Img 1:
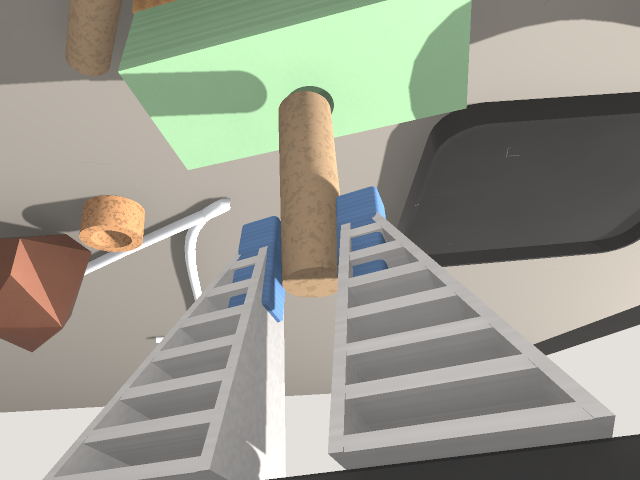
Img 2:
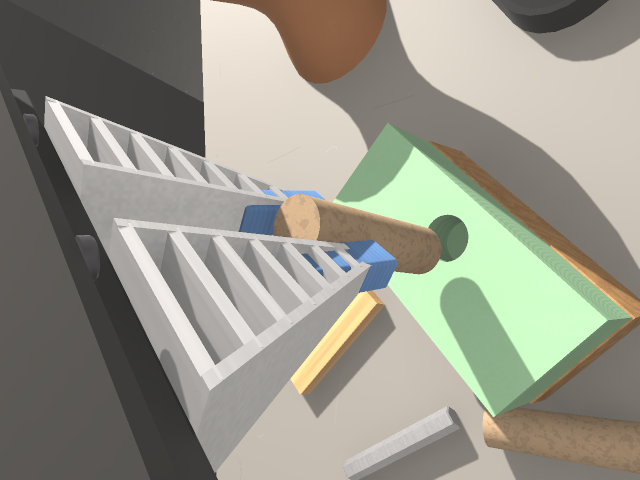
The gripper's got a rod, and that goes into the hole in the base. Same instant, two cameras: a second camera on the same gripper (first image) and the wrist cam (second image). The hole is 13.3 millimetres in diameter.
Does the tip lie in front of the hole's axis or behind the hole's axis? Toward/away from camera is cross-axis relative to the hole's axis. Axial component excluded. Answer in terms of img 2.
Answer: behind

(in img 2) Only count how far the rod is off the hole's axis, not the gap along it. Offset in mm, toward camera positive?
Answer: -2.6 mm

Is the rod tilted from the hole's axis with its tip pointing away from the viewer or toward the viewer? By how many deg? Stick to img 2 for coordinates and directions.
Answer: away, 1 degree

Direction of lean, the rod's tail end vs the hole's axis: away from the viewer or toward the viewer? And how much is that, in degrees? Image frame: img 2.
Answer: toward, 1 degree
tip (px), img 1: (304,112)
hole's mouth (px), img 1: (309,106)
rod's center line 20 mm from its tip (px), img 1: (308,174)
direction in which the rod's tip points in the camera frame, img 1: [-0.06, -0.85, 0.53]
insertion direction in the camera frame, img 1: [-0.07, -0.83, 0.56]
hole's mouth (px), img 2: (445,238)
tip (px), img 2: (419,250)
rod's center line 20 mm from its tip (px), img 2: (376,242)
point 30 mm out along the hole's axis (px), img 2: (381,225)
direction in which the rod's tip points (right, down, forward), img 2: [0.67, 0.12, 0.73]
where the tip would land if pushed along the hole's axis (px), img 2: (434,252)
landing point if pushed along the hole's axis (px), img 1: (303,91)
